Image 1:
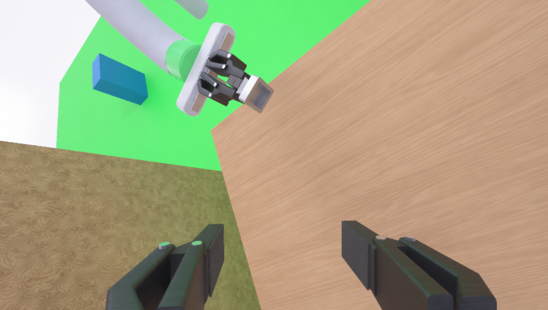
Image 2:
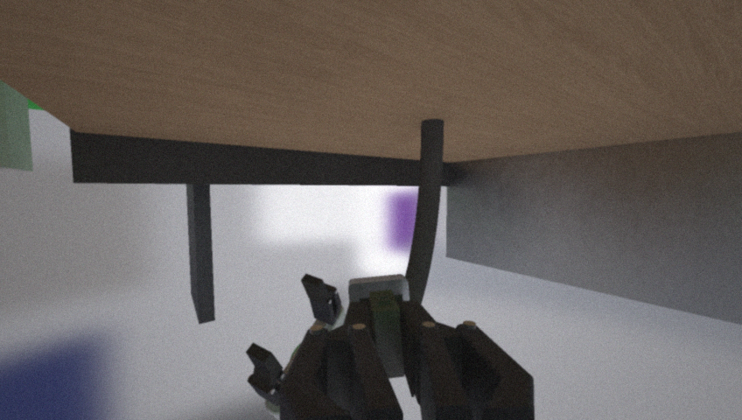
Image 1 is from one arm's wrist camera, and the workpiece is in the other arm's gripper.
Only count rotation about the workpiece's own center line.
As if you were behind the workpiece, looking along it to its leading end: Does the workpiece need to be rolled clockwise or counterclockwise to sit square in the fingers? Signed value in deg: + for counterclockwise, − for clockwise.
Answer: -4
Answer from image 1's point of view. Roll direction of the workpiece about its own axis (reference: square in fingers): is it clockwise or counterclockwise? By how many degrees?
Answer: clockwise, 4 deg
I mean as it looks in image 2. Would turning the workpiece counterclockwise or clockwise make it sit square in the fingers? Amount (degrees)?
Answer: clockwise, 4 deg
